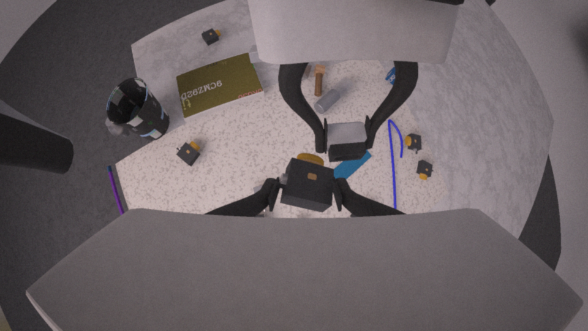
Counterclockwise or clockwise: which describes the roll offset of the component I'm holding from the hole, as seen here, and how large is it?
Clockwise, 20°.

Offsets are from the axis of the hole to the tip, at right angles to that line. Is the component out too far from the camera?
No

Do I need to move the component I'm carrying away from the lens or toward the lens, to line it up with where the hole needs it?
I need to move it away from the lens.

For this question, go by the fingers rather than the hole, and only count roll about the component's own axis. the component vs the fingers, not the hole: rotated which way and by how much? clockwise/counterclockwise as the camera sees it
clockwise, 20°

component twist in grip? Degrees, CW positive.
+20°

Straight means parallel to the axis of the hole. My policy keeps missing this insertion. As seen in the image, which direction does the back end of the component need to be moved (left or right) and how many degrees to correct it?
Right, 8 degrees

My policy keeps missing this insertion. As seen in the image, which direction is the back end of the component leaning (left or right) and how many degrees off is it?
Left, 8 degrees

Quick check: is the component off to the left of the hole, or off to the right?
It's off to the left.

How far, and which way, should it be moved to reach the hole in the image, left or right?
24 mm right

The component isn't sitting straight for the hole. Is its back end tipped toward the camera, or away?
Toward

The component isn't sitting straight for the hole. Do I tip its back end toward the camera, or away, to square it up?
Away
